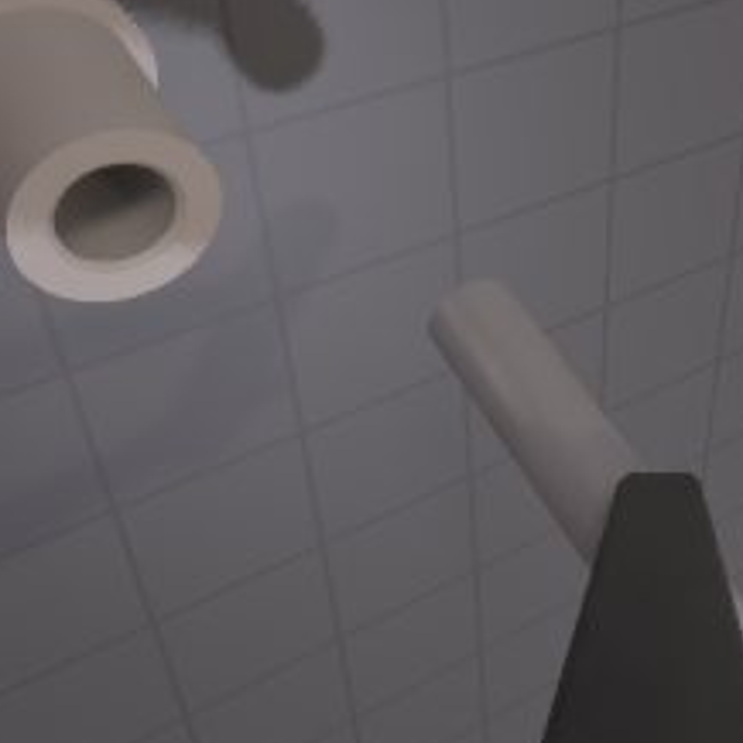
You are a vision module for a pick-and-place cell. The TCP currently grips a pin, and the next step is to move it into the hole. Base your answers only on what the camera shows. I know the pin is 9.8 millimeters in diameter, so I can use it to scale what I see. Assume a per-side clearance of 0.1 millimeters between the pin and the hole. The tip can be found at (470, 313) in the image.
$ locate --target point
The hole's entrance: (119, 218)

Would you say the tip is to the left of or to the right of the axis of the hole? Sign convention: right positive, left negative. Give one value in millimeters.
20.8
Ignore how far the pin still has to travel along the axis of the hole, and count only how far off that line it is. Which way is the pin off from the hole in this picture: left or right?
right
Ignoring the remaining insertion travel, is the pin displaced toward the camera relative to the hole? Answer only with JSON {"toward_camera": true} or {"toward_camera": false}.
{"toward_camera": false}
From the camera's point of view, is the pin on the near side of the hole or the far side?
The far side.
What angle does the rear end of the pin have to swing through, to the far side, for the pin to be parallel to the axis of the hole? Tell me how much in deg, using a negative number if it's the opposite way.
-6.1
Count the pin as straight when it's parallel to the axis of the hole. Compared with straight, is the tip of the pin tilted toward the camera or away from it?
The tip is tilted 6.1° toward the camera.
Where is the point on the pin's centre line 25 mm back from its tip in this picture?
(593, 484)
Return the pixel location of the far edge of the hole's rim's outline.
(150, 253)
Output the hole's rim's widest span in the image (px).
126 px
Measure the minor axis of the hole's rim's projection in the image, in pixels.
95 px
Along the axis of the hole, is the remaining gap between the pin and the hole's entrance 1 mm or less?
No
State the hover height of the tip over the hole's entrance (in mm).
4.6 mm
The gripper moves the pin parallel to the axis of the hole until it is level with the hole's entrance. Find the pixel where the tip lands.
(449, 288)
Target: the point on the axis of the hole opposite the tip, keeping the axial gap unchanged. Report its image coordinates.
(137, 247)
